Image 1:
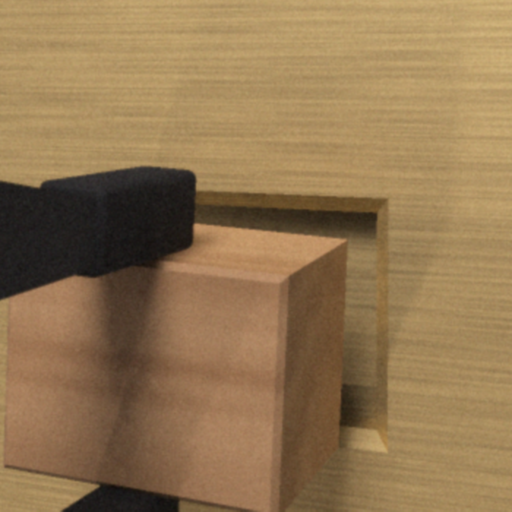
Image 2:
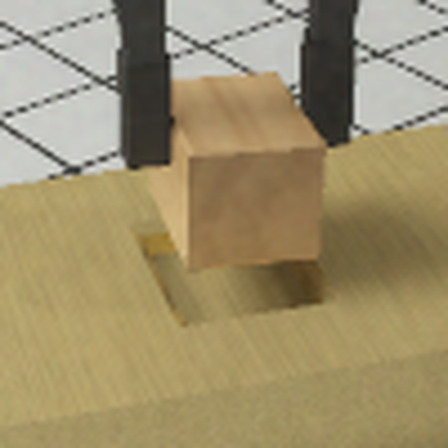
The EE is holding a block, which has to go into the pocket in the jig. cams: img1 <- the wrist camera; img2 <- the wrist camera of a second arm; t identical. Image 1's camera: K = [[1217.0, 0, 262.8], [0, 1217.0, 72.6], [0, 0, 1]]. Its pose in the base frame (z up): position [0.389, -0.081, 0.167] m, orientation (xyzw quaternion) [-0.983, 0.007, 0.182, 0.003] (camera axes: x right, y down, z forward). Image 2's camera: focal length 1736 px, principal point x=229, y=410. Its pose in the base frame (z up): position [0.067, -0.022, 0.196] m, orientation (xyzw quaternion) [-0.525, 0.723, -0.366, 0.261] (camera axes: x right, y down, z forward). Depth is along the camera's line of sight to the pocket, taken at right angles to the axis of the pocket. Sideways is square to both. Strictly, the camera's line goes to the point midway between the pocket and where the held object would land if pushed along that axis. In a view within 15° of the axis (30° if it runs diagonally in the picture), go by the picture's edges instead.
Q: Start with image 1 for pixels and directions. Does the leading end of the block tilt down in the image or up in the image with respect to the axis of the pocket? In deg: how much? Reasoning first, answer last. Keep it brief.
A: Leading end at x=219, y=325
20 mm back along its center line: x=150, y=369
If it were straight, that would be at x=145, y=362
The difference has a component of 8.6 px down in the image
At about 9.69 px/mm, that's 8.6 / 9.69 = 0.9 mm
Its rear end leans asin(0.9 / 20) = 3° that way, so its leading end points up in the image
Answer: Up, 3°
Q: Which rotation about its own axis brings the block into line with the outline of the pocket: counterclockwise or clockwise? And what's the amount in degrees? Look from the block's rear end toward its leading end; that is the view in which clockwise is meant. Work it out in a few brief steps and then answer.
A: Across its leading end, its midline runs from x=215, y=419 to x=223, y=231
Matched to the pocket, that would run from x=220, y=420 to x=218, y=231
So it's rolled about 3° clockwise
Answer: Counterclockwise, 3°
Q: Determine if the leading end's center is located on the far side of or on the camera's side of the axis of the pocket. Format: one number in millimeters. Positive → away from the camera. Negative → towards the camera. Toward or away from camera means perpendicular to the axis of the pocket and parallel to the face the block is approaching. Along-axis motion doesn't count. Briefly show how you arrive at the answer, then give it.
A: Image 1: leading end at x=219, y=325, pocket at x=243, y=314
Image 2: leading end at x=231, y=225, pocket at x=231, y=260
Let g be the gap along the axis, d the offset away from image 1's camera, and s the offset downward in image 1
s ≈ 0.0 mm
In image 1 it looks 3.2 mm out along the axis: 0.41 g + 0.91 d = 3.2
In image 2 it looks 6.5 mm out along the axis: 0.85 g - 0.37 d + 0.37 s = 6.5
Solving: g = 7.7 mm, d = 0.1 mm
Answer: 0.1
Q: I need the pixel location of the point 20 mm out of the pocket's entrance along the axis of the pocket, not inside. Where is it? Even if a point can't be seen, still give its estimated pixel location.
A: x=176, y=347
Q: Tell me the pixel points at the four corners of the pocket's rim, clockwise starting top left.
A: x=125, y=202, x=372, y=214, x=371, y=434, x=124, y=406
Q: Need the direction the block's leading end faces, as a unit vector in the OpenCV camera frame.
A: [0.33, -0.03, 0.94]
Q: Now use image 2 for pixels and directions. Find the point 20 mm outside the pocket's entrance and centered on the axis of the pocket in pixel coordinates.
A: x=232, y=166
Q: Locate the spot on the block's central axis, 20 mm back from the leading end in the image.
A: x=235, y=126
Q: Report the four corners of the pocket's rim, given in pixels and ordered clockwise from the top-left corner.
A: x=139, y=227, x=270, y=207, x=328, y=296, x=187, y=319
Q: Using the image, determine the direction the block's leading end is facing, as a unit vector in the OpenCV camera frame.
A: [-0.03, 0.82, 0.56]
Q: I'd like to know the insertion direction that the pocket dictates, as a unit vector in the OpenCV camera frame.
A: [-0.01, 0.80, 0.60]
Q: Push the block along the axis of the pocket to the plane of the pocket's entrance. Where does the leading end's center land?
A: x=231, y=261
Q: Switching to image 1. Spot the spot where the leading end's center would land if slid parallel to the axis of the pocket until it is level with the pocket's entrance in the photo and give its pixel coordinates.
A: x=243, y=314
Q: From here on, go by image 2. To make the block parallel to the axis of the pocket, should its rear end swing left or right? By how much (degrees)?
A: Left, 1°
